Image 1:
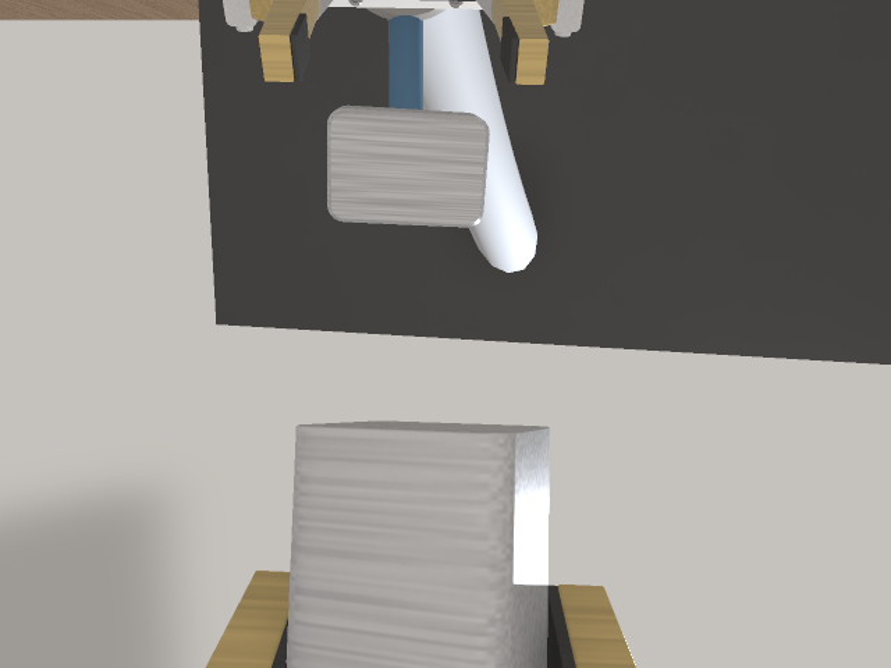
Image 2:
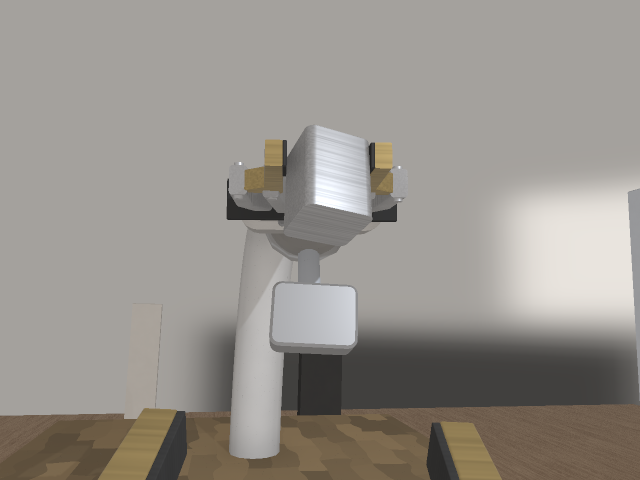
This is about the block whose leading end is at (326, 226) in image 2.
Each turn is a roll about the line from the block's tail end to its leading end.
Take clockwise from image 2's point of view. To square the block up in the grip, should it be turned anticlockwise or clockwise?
anticlockwise
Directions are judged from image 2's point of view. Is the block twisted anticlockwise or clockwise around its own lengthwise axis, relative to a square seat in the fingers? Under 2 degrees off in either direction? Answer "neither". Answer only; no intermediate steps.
clockwise
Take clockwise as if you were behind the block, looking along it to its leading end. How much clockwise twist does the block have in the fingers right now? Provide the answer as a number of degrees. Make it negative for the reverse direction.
-19.4
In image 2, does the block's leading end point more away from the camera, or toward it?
toward
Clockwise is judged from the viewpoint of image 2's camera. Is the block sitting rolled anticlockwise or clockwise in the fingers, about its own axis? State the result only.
clockwise
